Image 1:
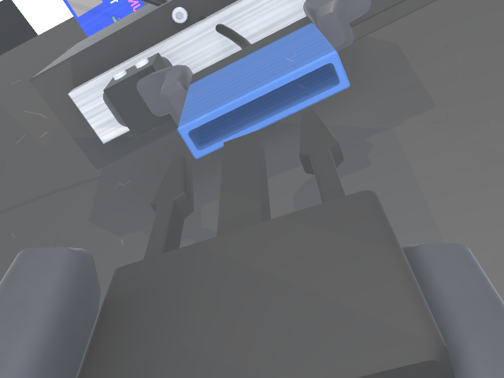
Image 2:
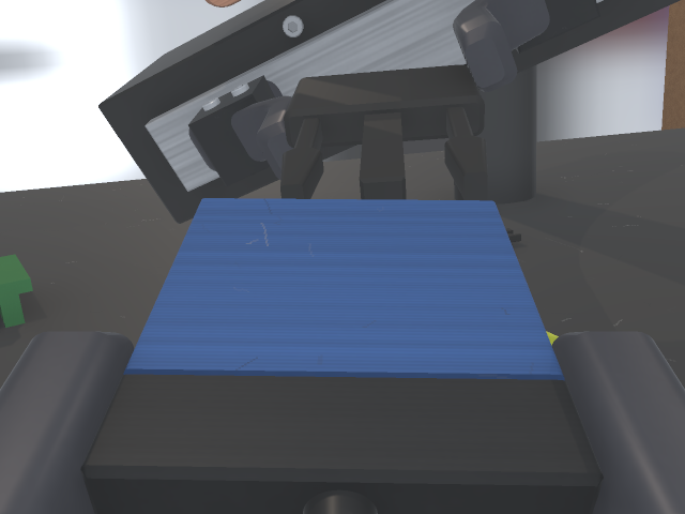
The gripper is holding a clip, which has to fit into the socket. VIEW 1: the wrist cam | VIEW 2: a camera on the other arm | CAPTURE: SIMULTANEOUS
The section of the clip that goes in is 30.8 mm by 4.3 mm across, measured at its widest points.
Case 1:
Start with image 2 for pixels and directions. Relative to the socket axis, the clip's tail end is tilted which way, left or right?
right
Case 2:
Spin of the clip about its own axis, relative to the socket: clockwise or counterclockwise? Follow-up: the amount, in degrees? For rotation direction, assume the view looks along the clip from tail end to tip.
clockwise, 6 degrees
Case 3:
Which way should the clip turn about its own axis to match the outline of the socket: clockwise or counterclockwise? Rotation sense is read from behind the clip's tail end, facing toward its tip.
counterclockwise
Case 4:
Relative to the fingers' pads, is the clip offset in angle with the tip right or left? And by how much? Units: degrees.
0 degrees
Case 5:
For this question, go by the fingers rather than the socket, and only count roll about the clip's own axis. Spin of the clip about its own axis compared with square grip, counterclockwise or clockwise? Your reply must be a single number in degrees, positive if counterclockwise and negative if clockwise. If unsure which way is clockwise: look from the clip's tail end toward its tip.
21
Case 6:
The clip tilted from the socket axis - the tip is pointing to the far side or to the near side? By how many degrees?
near side, 2 degrees
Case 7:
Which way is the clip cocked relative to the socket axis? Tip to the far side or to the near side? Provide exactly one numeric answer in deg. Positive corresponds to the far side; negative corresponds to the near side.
-2
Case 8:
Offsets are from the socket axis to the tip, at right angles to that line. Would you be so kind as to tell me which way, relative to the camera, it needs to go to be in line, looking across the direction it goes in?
Toward the camera
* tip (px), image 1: [244, 145]
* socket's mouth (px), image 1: [262, 108]
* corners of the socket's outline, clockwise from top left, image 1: [186, 132], [332, 61], [341, 83], [198, 151]
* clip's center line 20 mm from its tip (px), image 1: [245, 209]
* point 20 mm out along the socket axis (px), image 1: [269, 151]
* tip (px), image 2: [383, 193]
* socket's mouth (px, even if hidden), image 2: [347, 226]
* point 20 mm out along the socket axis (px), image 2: [349, 159]
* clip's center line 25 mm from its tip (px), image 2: [383, 131]
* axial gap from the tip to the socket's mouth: 11.0 mm
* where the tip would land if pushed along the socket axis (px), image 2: [386, 234]
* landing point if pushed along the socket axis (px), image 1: [243, 122]
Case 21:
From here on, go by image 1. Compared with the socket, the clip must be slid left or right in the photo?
Right
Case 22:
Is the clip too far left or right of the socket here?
left
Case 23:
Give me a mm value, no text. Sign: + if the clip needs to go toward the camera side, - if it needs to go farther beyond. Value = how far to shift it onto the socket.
2.6
